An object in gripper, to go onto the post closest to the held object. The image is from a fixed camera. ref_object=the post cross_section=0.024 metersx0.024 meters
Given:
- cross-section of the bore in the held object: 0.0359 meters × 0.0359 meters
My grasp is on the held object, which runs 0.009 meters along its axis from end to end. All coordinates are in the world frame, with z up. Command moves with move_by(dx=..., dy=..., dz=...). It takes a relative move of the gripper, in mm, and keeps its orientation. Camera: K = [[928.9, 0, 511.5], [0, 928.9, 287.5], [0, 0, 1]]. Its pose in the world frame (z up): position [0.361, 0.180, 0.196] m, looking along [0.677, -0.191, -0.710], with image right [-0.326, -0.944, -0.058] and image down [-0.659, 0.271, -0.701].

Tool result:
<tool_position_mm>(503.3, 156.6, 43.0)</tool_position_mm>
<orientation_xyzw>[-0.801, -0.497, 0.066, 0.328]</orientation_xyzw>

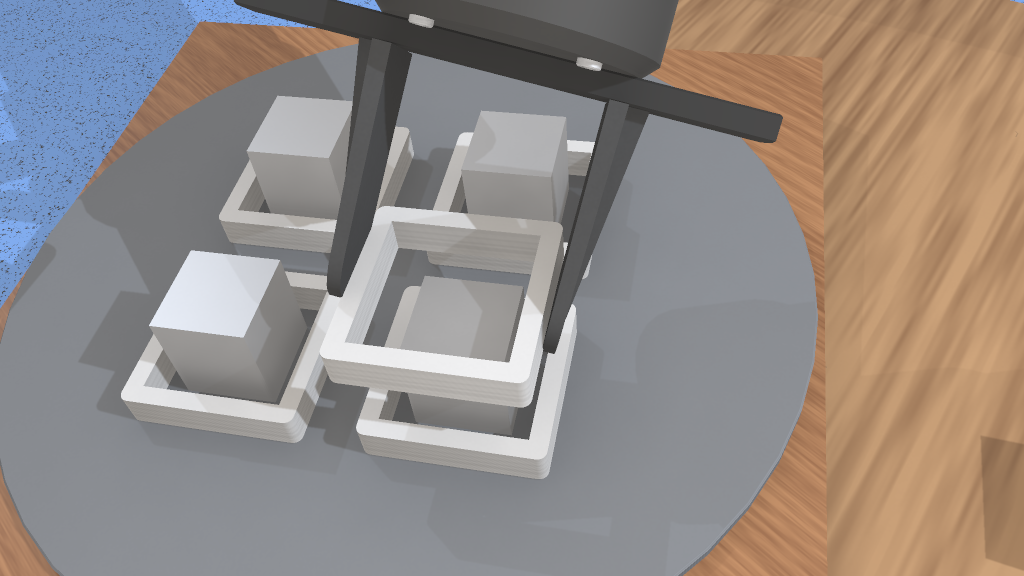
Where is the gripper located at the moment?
(503.3, 156.6, 43.0)

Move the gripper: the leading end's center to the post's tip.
move_by(dx=-2.7, dy=-1.5, dz=-0.5)
